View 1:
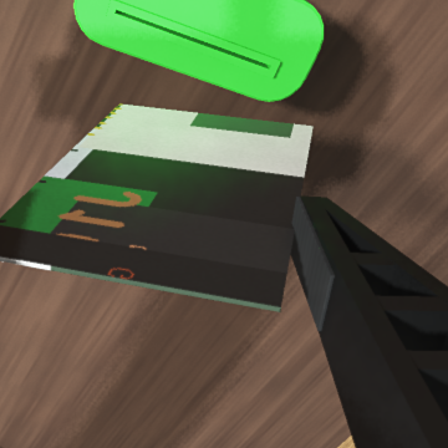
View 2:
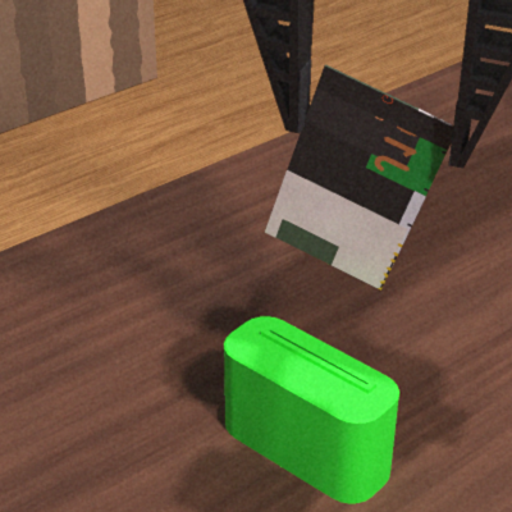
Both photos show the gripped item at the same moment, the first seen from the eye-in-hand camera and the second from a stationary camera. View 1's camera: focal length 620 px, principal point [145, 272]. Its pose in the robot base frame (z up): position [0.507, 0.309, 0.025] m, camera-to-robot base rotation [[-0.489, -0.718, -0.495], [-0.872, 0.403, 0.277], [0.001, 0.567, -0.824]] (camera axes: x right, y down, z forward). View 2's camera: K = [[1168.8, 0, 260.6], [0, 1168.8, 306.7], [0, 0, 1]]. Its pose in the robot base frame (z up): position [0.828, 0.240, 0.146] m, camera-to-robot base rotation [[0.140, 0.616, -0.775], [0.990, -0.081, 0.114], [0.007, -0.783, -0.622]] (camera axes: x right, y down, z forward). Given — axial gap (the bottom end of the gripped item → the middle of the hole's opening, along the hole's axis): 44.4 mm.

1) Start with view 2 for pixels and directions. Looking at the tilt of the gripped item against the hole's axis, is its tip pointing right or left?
left
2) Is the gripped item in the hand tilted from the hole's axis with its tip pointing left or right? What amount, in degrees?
left, 15°
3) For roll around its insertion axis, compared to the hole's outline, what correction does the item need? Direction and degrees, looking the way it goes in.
Clockwise 18°
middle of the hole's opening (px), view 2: [317, 356]
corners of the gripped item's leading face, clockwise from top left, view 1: [124, 104], [307, 125], [307, 128], [124, 107]
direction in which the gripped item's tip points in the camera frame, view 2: [-0.25, 0.67, 0.70]
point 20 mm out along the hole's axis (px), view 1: [199, 57]
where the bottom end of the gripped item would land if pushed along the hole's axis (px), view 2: [318, 342]
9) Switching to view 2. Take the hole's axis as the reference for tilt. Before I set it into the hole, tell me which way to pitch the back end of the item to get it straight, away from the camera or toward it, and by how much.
Away from the camera by 7°
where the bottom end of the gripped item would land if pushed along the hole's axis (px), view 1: [201, 68]
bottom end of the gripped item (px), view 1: [213, 116]
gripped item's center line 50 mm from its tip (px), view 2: [360, 170]
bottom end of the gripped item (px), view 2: [322, 260]
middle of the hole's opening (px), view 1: [194, 40]
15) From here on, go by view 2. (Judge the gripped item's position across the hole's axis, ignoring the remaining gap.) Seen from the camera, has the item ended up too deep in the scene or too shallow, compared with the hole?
Too deep
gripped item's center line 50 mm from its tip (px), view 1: [168, 190]
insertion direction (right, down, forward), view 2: [-0.01, 0.78, 0.62]
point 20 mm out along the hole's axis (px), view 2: [319, 320]
